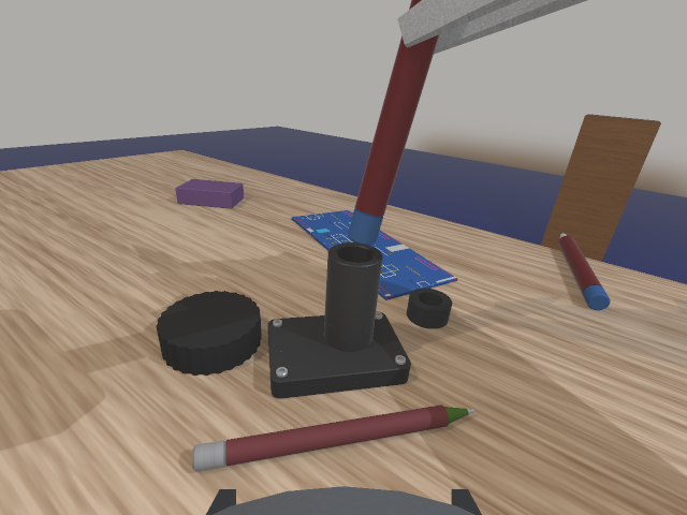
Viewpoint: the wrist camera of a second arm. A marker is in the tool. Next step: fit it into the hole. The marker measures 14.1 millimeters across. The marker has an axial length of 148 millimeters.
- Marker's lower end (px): [360, 240]
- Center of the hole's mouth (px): [355, 253]
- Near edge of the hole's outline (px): [354, 261]
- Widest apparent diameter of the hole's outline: 38 px
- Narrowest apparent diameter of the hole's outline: 16 px
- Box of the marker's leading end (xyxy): [348, 235, 373, 245]
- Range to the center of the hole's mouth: 18.1 cm
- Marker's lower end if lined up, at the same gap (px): [356, 237]
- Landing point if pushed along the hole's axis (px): [359, 256]

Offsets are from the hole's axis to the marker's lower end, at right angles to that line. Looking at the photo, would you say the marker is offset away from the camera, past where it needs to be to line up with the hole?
No

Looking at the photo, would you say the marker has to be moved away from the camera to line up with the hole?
Yes

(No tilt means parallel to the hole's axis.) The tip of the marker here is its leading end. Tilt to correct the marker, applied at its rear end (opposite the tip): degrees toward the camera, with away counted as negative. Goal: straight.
6.0°
